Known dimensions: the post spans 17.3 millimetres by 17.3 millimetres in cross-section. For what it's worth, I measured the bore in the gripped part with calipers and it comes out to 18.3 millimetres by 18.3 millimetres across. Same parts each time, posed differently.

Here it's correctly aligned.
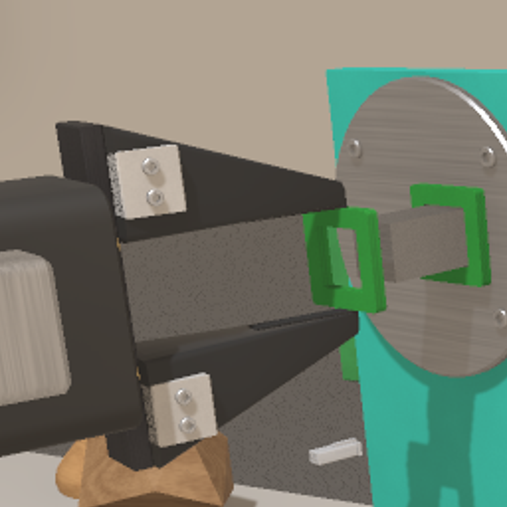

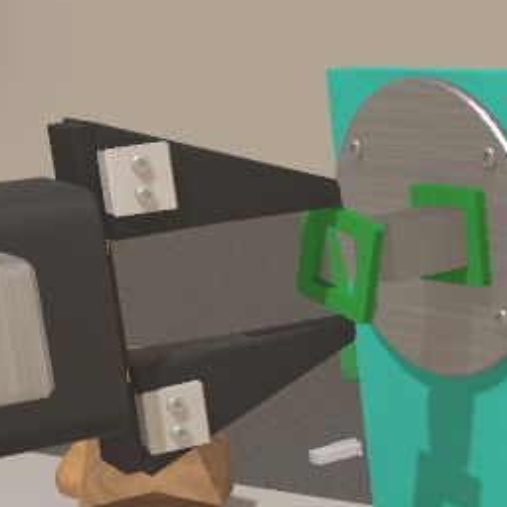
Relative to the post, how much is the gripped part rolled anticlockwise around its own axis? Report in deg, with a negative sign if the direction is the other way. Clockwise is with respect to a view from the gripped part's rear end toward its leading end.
-15
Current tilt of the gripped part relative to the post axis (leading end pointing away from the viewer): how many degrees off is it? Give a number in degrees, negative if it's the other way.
3
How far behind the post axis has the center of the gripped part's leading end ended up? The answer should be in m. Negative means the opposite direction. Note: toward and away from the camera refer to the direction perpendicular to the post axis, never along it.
-0.0019
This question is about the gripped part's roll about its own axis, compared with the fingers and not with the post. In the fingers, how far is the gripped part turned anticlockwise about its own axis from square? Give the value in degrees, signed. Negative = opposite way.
-15

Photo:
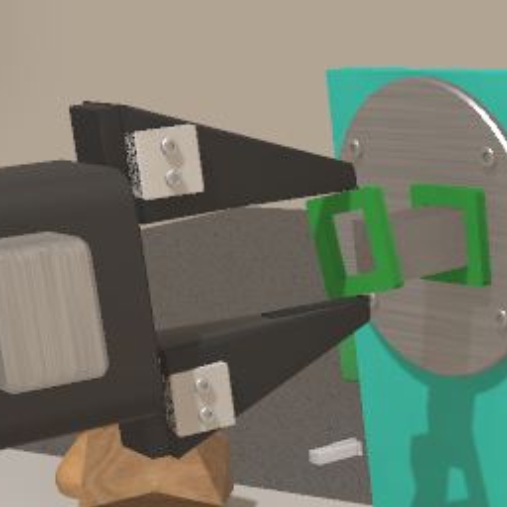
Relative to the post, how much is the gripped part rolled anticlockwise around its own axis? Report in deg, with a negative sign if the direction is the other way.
11
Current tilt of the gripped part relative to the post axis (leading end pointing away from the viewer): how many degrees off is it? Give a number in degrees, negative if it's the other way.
3
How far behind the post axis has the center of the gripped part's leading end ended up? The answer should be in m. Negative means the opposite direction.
-0.0046
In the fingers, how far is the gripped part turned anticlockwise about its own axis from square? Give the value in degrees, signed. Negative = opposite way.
11

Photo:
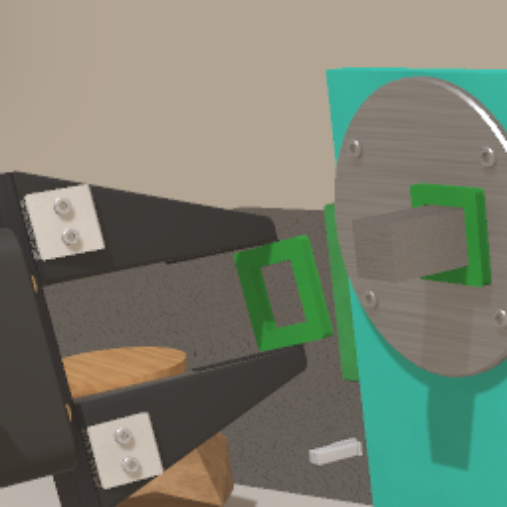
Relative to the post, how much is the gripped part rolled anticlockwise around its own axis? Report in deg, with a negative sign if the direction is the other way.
13
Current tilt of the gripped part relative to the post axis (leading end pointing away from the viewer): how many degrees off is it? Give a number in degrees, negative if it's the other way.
5
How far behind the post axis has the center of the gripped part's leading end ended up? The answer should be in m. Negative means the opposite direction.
0.0118
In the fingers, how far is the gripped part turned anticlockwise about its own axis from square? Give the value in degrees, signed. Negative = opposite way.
2

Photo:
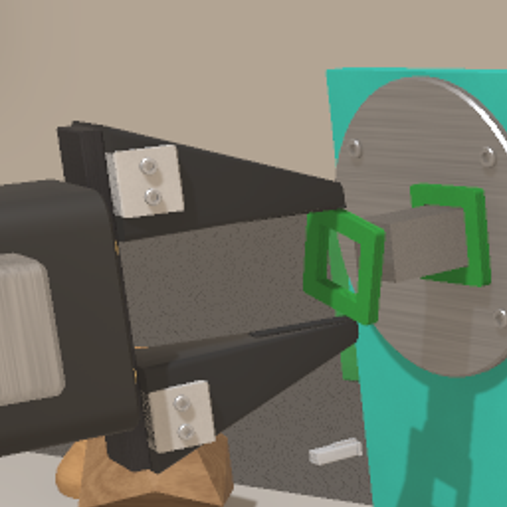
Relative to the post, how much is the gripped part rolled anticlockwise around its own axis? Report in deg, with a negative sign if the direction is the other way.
-16
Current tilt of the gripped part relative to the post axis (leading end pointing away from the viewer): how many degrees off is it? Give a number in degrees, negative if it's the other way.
1
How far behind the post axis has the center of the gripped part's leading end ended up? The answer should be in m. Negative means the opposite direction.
0.0038
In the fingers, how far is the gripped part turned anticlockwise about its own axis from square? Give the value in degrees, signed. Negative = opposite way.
-16

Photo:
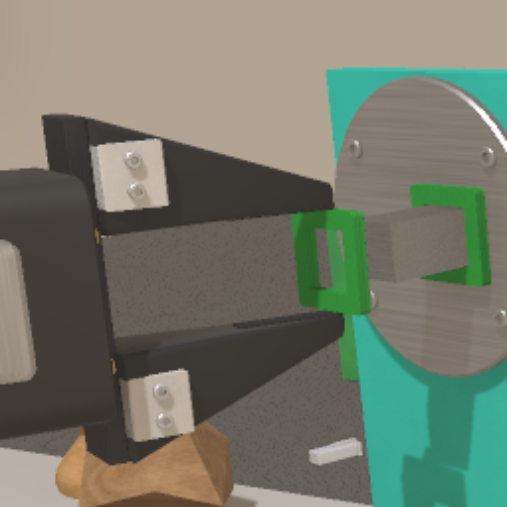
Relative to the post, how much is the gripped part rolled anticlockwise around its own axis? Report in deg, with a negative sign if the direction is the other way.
0
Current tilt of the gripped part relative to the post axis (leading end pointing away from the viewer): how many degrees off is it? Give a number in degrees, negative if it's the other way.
-1
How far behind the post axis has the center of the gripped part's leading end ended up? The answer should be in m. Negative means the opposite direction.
0.0019
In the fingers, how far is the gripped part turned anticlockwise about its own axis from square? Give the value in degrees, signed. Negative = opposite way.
0
